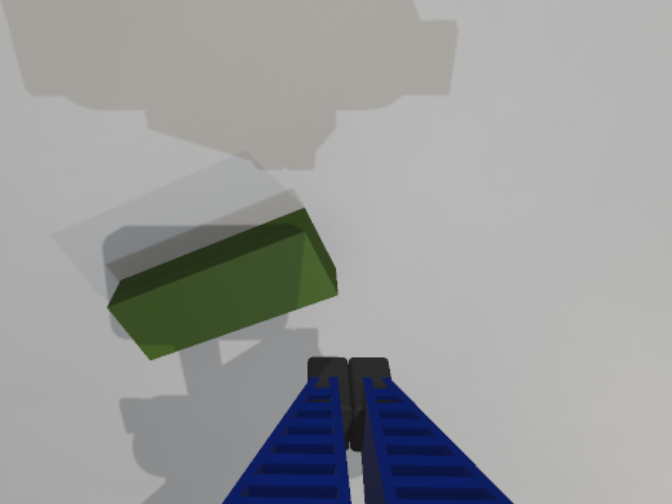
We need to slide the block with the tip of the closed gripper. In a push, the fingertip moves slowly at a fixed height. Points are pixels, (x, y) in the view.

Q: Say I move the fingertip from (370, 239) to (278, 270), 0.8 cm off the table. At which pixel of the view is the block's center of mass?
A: (224, 287)

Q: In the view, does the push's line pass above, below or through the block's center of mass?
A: Through it

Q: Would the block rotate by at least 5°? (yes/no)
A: no
